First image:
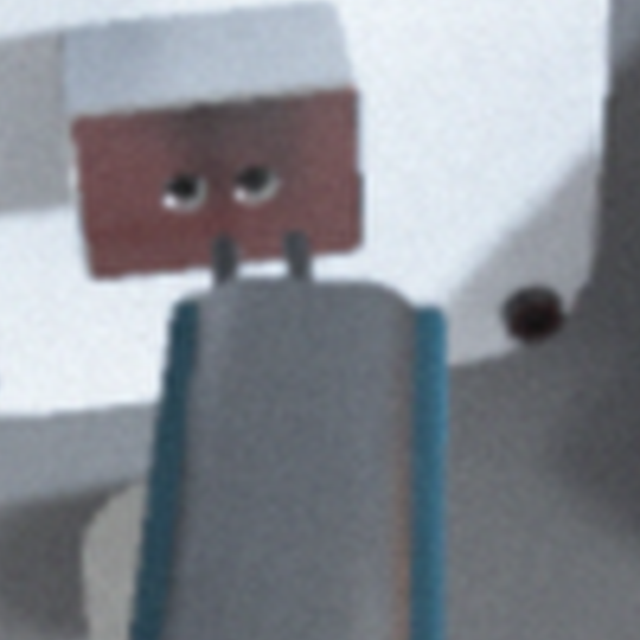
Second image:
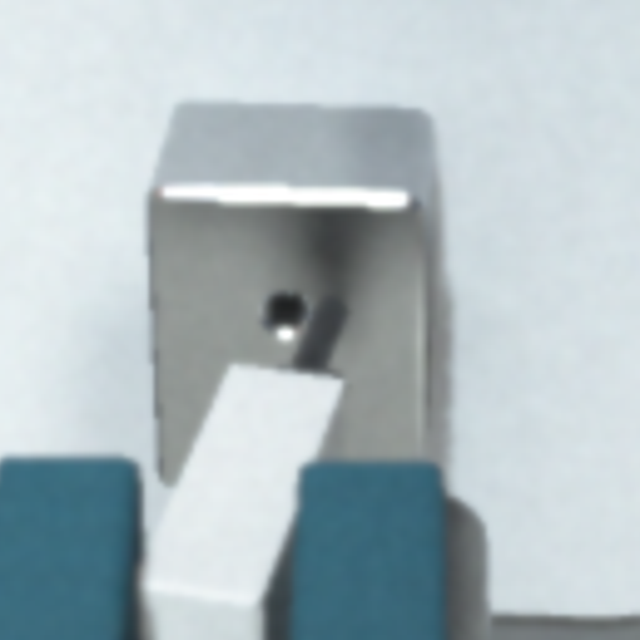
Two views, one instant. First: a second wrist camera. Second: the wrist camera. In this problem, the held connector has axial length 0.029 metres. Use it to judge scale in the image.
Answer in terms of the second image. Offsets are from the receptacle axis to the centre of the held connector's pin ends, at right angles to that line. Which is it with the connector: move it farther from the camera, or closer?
Move it farther from the camera, 2.8 mm.

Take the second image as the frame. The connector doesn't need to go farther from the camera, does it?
Yes, it does.

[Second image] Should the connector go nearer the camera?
No

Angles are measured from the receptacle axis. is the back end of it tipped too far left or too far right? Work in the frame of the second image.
left

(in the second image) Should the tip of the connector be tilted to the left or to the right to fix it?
The tip should be tilted to the left.

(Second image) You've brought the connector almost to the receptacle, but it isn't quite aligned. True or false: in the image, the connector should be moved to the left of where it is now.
True

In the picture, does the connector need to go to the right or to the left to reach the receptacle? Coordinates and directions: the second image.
It needs to go to the left.

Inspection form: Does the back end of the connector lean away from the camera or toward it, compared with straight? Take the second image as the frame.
The back end leans 4° away from the camera.
